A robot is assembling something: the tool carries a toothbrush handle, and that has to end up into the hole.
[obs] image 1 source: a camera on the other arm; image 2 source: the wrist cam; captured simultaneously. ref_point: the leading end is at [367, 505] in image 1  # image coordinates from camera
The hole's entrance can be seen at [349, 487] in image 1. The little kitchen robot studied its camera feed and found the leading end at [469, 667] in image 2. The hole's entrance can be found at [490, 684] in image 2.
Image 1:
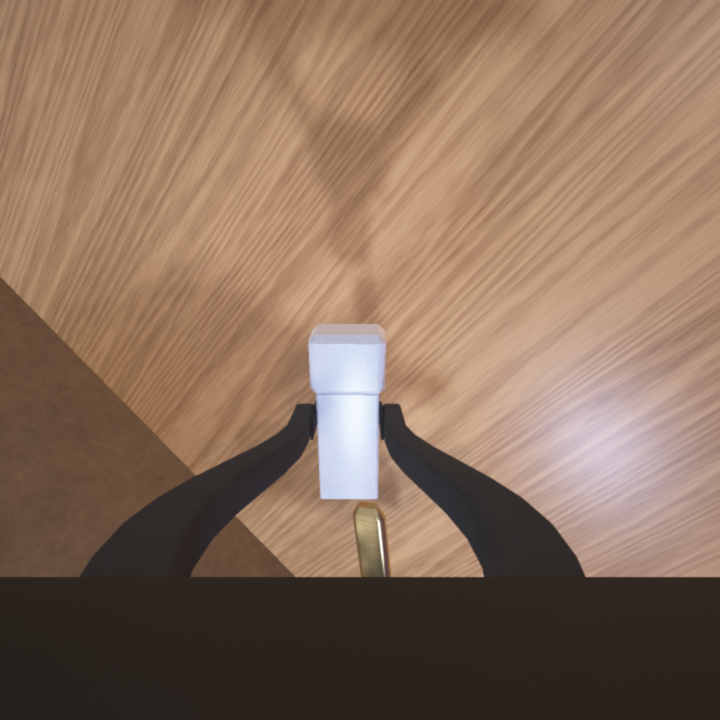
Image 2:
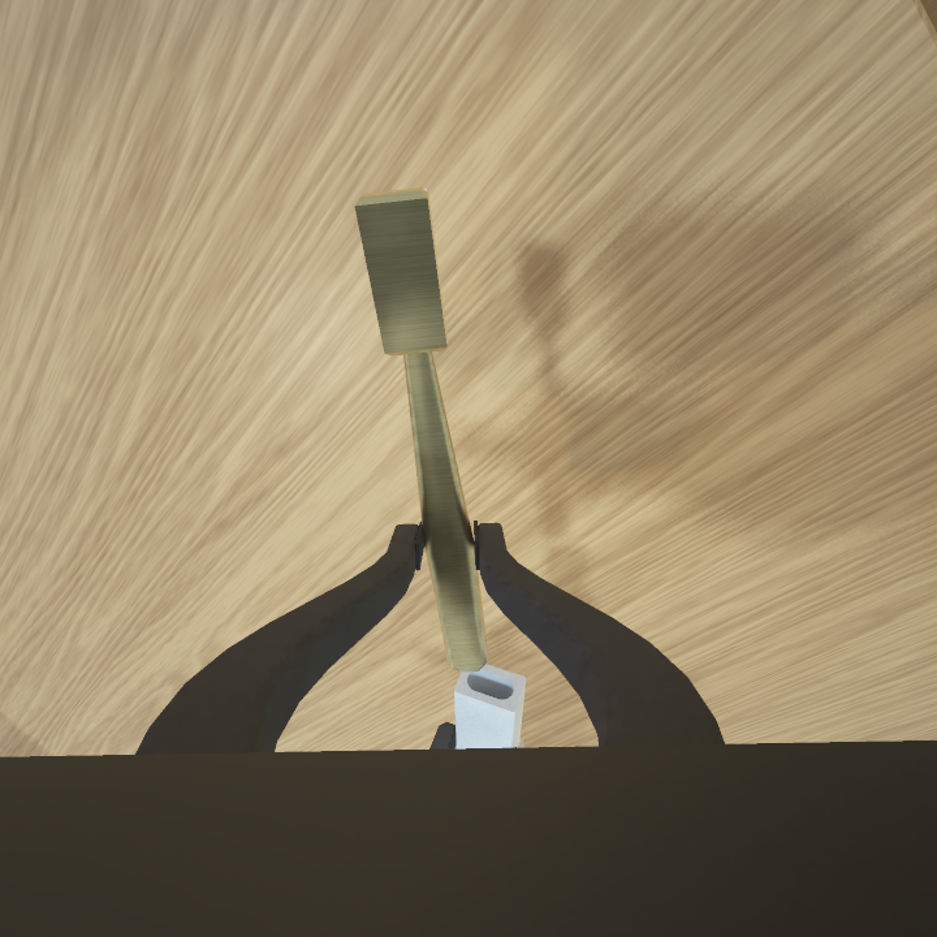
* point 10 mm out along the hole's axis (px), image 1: [349, 512]
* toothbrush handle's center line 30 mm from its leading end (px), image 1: [375, 574]
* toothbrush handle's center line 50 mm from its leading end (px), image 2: [447, 536]
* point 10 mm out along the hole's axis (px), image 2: [491, 664]
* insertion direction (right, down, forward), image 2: [0.00, 0.78, 0.62]
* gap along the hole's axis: 6.3 mm
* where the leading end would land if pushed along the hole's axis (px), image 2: [469, 680]
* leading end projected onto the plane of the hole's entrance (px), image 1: [367, 489]

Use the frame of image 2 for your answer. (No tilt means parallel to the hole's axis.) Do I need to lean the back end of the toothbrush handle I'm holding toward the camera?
Yes.

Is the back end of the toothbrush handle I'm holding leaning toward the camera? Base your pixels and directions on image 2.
No.

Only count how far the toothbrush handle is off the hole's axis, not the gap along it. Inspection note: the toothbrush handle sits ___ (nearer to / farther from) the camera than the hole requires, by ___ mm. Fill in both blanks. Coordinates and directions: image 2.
Farther from, 1.1 mm

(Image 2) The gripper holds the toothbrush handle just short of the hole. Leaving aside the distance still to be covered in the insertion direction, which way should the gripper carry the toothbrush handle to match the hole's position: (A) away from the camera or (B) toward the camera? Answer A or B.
B

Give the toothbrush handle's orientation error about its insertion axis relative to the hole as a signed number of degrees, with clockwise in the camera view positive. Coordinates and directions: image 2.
-22°

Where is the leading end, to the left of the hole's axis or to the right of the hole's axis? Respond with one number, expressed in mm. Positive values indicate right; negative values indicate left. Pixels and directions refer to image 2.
-5.9

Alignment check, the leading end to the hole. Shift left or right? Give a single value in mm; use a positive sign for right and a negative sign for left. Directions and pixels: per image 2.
5.9

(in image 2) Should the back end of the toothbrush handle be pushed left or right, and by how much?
Right, 5°

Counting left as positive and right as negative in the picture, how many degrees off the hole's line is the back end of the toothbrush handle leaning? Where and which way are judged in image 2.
5°
